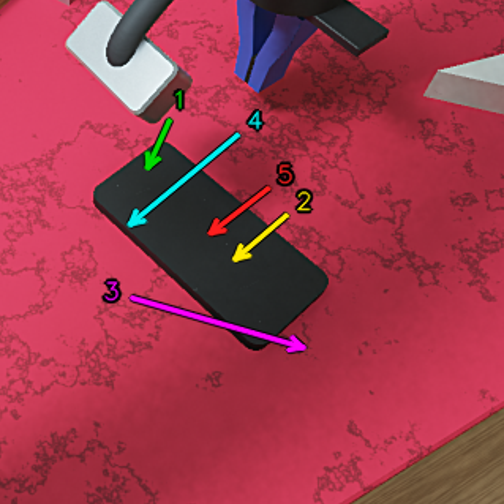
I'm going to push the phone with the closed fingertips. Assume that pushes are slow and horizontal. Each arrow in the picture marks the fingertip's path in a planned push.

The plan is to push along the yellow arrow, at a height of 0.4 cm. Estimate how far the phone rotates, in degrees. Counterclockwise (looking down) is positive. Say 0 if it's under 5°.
-23
